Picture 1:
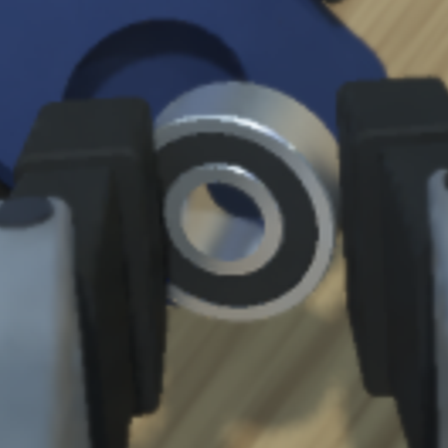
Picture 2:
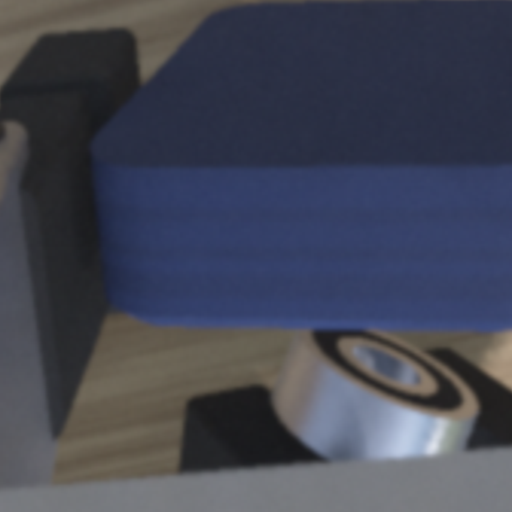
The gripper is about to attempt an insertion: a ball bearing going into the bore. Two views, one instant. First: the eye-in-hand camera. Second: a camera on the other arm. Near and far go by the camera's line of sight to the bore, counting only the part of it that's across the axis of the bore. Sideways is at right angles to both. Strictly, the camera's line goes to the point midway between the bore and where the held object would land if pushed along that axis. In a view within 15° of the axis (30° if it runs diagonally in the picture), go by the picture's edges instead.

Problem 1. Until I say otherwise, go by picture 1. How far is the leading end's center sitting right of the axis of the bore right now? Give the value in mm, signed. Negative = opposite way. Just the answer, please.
+4.6
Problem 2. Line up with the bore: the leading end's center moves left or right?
left
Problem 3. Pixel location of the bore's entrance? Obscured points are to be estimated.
(158, 114)
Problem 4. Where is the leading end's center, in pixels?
(243, 182)
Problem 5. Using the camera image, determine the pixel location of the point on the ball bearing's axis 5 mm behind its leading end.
(231, 205)
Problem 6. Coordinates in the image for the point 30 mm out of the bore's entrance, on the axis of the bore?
(212, 218)
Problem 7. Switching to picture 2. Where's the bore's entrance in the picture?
(339, 194)
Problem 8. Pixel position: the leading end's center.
(387, 364)
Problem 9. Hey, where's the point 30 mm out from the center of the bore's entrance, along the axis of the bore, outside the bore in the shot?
(356, 438)
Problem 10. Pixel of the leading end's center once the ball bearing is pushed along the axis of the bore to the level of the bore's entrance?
(375, 181)
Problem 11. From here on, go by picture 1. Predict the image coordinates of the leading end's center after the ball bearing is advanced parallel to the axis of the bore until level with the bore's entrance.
(198, 108)
